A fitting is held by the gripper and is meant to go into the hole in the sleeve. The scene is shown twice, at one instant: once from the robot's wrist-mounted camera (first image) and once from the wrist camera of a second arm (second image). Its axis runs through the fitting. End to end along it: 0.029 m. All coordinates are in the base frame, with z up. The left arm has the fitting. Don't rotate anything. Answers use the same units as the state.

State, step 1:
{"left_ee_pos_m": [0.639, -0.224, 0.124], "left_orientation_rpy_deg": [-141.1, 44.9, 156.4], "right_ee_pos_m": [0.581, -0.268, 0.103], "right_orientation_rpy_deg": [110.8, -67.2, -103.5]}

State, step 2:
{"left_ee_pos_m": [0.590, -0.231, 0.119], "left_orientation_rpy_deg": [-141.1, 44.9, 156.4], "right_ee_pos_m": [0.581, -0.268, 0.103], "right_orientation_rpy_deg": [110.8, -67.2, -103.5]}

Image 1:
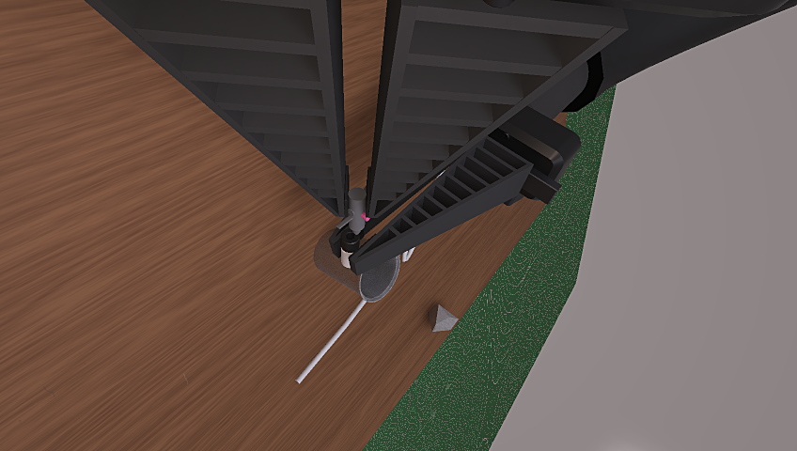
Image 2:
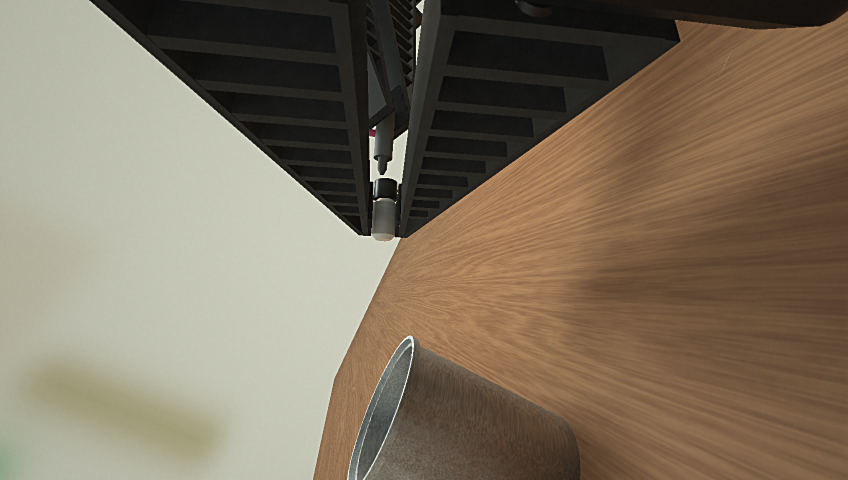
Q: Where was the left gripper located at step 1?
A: [0.639, -0.224, 0.124]
